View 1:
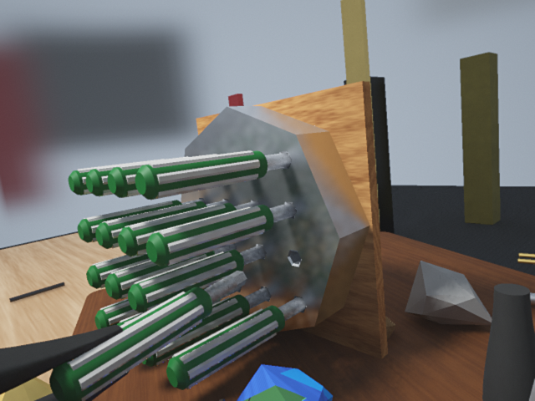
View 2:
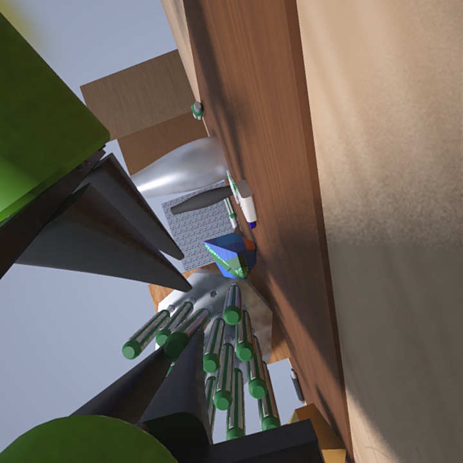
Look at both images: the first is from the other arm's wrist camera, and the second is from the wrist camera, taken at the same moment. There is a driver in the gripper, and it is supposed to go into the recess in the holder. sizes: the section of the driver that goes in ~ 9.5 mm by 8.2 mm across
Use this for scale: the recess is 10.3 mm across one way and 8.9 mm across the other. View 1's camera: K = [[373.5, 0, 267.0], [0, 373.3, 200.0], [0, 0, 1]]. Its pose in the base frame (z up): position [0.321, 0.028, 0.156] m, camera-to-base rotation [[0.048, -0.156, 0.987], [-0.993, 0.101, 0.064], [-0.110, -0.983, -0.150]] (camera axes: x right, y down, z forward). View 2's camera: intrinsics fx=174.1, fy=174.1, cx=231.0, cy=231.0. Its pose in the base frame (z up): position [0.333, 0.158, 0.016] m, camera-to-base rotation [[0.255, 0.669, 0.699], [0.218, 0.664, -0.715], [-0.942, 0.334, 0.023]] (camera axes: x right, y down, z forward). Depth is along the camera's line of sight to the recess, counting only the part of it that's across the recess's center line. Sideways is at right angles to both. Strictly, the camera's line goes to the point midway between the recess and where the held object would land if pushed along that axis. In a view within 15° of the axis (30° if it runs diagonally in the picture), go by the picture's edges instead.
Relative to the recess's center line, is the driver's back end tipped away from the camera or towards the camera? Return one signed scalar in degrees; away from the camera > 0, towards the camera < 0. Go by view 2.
-8.8

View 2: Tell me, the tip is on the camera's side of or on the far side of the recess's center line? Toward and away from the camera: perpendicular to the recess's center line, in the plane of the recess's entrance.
Far side

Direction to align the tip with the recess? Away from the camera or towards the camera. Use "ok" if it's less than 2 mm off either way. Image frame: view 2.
Towards

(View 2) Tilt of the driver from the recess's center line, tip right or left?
Right

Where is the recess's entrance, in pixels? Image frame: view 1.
(294, 258)

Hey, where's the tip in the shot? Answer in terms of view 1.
(241, 277)

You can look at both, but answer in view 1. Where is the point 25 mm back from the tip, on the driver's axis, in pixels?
(213, 294)

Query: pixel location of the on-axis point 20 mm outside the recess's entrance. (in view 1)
(273, 267)

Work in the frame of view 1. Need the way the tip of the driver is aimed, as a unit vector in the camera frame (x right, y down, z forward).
[0.57, -0.22, 0.79]

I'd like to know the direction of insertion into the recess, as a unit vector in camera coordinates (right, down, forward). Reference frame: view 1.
[0.71, -0.18, 0.68]

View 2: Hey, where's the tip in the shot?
(209, 309)

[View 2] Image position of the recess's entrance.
(213, 293)

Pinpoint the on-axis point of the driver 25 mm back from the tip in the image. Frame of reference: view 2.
(205, 314)

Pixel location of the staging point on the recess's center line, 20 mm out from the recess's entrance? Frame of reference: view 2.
(211, 298)

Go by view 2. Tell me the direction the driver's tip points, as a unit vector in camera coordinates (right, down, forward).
[0.07, 0.22, 0.97]

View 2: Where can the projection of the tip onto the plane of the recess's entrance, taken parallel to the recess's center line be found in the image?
(214, 297)

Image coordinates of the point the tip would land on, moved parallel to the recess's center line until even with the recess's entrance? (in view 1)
(288, 257)

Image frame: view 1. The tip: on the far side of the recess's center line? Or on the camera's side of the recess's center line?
Far side

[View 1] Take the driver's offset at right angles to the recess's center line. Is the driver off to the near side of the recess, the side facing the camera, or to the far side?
far
